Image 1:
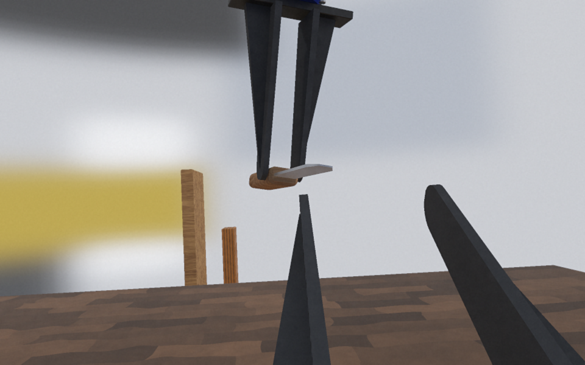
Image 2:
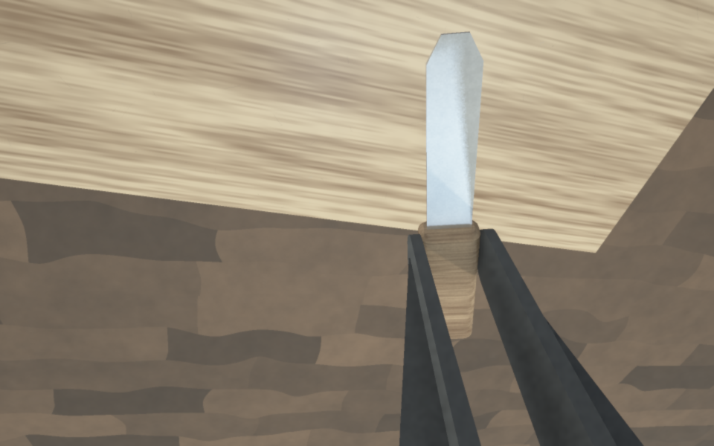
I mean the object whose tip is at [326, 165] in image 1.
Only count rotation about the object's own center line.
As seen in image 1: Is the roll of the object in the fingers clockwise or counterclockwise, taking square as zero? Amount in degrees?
Clockwise, 4°
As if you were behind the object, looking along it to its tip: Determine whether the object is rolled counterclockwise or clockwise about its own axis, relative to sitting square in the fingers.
Counterclockwise
